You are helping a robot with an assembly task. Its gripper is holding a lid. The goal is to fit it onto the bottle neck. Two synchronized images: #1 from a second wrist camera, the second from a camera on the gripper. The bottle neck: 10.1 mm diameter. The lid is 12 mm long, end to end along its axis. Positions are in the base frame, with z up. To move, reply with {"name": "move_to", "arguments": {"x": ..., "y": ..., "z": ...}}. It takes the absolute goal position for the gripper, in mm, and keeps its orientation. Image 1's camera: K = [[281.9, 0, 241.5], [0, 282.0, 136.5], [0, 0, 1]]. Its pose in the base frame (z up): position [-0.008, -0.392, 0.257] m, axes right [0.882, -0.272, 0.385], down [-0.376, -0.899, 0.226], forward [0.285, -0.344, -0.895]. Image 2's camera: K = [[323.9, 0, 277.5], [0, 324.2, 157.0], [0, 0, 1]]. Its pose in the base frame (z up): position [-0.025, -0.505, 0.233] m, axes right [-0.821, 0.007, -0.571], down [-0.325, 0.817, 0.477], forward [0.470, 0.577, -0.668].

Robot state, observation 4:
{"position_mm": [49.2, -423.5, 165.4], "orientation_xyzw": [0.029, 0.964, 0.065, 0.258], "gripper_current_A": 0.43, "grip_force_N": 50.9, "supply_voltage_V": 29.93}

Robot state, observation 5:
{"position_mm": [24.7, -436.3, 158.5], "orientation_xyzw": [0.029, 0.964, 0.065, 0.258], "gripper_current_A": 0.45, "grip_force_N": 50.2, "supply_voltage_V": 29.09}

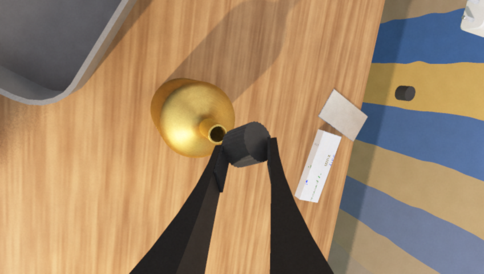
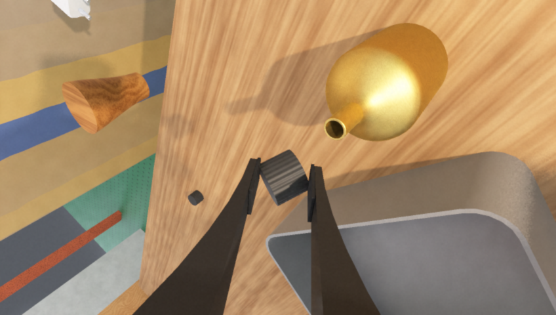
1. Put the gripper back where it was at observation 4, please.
{"name": "move_to", "arguments": {"x": 49.2, "y": -423.5, "z": 165.4}}

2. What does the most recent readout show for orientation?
[0.029, 0.964, 0.065, 0.258]
